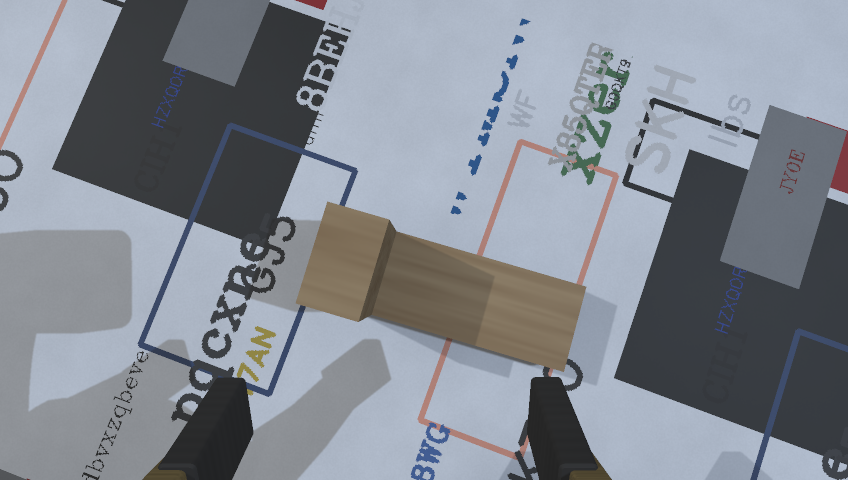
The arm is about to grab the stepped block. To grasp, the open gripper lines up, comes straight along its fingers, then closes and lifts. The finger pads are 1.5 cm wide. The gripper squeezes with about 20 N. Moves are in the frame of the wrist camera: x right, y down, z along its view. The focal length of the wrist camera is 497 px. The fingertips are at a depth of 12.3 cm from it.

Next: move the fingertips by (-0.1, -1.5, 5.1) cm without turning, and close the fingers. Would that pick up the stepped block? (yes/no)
yes

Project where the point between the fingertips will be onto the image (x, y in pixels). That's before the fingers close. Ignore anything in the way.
(396, 315)

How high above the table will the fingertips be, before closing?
2.9 cm

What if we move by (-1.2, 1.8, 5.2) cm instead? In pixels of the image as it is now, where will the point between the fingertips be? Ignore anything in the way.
(366, 408)

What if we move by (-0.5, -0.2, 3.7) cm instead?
(380, 362)

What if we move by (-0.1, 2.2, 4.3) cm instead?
(395, 429)

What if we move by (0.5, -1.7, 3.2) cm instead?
(412, 316)

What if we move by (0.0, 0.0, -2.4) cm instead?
(380, 446)

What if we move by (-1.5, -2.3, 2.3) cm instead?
(344, 301)
